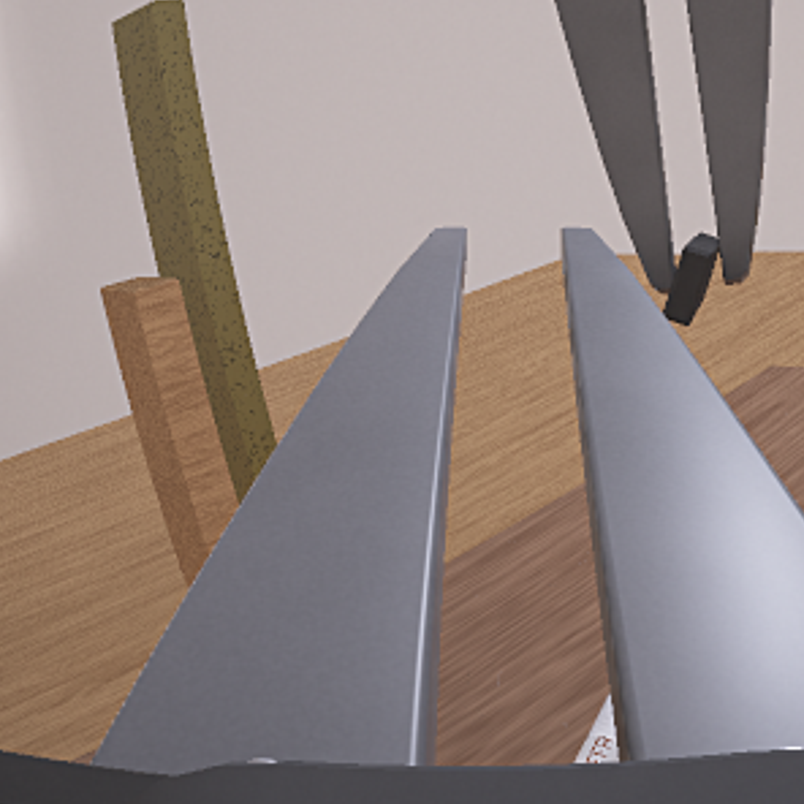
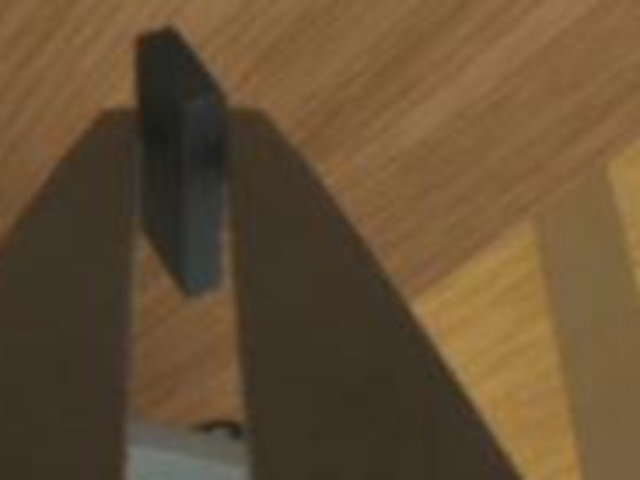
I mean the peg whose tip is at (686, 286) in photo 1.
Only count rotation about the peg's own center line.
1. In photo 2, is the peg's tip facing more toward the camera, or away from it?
away
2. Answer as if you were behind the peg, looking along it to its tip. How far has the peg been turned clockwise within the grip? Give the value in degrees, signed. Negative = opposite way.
-27
